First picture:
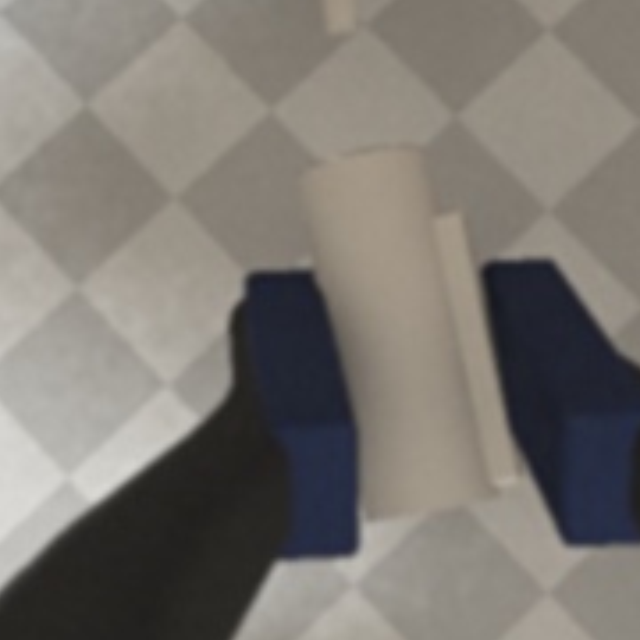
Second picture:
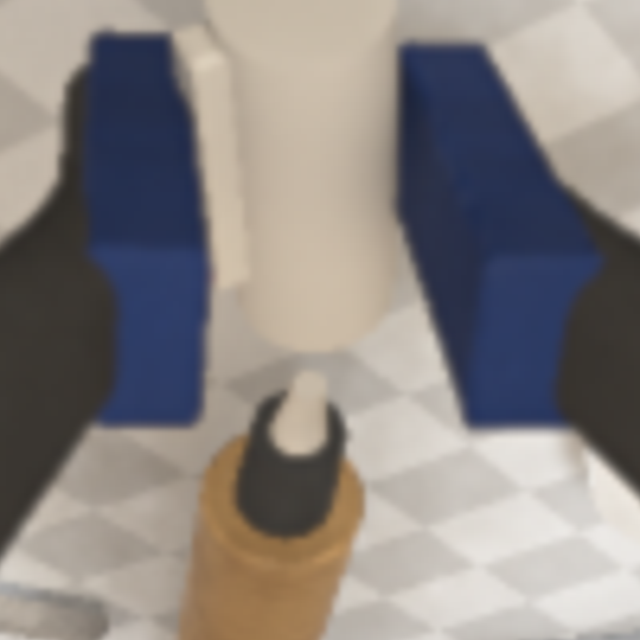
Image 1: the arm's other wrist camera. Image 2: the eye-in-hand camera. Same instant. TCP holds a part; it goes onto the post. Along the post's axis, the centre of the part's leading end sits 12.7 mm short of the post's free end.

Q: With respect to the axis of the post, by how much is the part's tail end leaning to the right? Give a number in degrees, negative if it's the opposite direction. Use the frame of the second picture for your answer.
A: -8

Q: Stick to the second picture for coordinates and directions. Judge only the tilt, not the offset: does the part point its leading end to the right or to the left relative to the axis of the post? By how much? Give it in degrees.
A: right, 8°

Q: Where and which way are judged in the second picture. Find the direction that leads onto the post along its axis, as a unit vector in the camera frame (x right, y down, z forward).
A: [-0.01, 0.67, 0.74]

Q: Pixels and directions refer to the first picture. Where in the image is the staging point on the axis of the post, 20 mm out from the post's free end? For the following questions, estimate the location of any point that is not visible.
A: (354, 238)

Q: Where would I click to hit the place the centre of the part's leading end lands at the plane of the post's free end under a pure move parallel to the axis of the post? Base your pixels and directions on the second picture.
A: (297, 373)

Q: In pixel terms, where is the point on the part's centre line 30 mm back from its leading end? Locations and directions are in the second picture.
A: (303, 25)

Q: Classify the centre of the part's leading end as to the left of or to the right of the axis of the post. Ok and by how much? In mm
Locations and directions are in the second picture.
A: left, 1.2 mm

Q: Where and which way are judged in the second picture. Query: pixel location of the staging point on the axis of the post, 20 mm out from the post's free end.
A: (341, 244)

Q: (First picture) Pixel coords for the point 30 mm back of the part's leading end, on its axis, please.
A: (426, 478)

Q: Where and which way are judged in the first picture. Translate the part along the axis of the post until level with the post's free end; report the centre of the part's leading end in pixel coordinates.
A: (351, 32)

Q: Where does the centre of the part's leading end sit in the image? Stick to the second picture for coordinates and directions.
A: (315, 288)

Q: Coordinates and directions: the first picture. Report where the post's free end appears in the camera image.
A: (341, 29)

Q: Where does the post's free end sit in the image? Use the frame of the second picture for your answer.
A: (309, 385)

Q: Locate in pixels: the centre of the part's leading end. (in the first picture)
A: (359, 162)
